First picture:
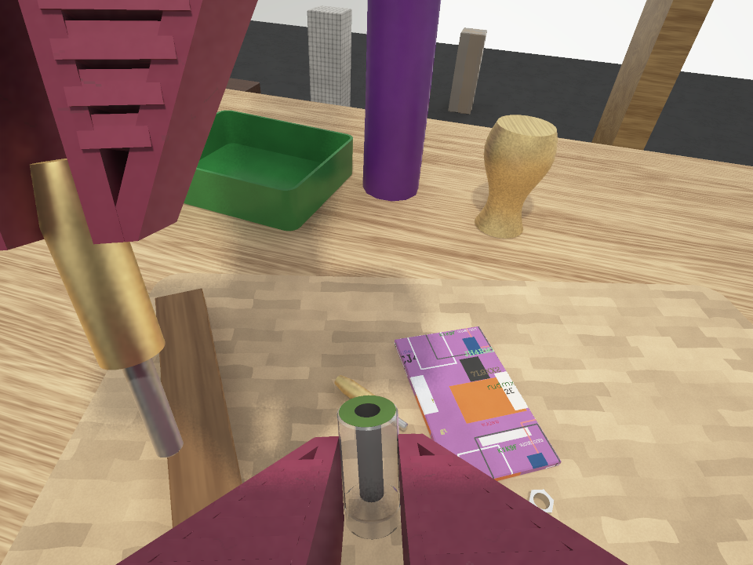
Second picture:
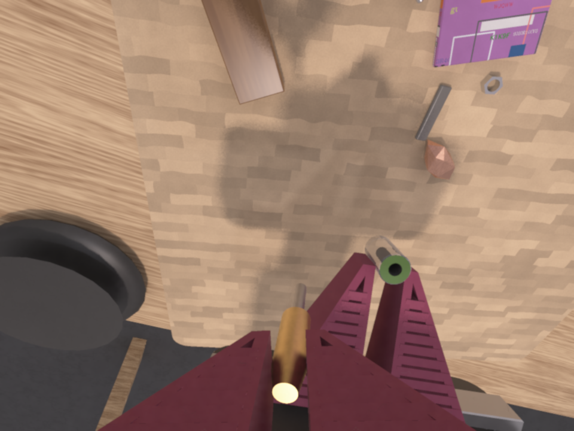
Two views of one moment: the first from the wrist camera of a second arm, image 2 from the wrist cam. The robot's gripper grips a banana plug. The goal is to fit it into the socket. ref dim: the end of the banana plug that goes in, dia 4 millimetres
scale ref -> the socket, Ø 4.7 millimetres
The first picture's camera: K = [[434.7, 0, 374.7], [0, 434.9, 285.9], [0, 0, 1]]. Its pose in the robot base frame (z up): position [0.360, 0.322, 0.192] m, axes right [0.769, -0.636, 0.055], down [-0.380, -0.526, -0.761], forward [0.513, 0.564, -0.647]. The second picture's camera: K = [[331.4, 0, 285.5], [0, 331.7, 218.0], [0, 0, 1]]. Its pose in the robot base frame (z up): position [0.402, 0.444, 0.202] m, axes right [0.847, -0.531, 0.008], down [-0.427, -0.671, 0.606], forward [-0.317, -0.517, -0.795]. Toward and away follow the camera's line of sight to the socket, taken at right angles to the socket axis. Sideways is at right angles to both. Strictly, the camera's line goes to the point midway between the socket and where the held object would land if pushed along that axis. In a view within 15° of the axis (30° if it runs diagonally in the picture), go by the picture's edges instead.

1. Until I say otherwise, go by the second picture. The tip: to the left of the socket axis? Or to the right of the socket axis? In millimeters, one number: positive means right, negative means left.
-31.9
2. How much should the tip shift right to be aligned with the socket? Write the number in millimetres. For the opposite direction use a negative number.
31.9
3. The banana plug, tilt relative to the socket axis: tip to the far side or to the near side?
near side
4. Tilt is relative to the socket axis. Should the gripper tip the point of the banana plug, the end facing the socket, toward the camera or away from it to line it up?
Away from it
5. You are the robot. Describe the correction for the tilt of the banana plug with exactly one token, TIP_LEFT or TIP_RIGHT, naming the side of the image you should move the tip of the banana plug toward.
TIP_LEFT
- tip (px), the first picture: x=171, y=450
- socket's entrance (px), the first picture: x=367, y=410
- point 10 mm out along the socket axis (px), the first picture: x=364, y=359
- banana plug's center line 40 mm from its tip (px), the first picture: x=72, y=196
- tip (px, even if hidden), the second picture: x=300, y=287
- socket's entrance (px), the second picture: x=395, y=269
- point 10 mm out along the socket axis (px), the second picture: x=404, y=281
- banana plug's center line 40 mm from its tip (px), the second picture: x=287, y=378
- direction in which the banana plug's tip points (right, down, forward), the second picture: [0.12, -0.32, 0.94]
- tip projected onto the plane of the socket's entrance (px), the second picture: x=300, y=286
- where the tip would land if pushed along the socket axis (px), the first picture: x=172, y=455
